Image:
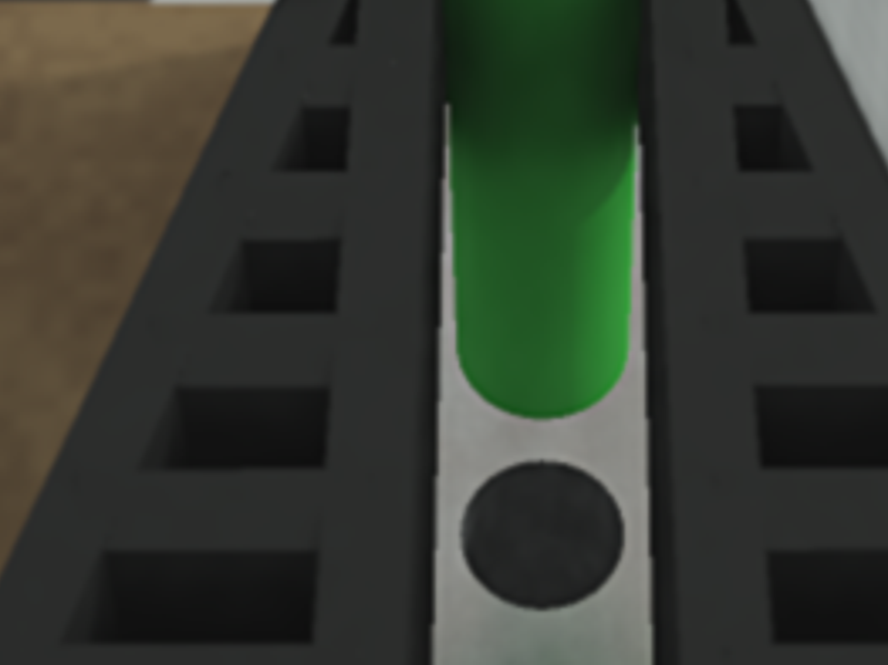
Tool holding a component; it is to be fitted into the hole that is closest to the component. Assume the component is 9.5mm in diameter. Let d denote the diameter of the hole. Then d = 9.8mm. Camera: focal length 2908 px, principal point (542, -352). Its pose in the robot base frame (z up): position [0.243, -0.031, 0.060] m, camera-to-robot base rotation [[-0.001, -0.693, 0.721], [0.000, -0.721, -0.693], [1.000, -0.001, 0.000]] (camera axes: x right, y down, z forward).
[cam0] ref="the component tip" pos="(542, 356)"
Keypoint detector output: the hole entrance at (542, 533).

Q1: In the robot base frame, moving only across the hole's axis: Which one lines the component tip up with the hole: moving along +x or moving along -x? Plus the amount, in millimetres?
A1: -x, 0.1 mm
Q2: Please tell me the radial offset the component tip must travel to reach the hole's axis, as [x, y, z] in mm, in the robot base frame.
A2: [-0.1, 0.0, 0.0]
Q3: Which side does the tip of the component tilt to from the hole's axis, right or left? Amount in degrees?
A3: 0°
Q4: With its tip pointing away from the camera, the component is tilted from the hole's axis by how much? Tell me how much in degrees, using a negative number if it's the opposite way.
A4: 0
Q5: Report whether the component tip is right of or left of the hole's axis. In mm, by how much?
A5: 0.0 mm
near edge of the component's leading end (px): (542, 411)
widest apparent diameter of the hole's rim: 165 px
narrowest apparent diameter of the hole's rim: 150 px
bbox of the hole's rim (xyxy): [460, 460, 624, 609]
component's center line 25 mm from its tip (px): (542, 75)
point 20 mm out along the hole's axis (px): (542, 346)
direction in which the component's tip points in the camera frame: [0.00, 0.72, 0.69]
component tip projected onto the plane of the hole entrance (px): (542, 532)
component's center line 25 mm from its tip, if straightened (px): (542, 74)
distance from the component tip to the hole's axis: 0.1 mm
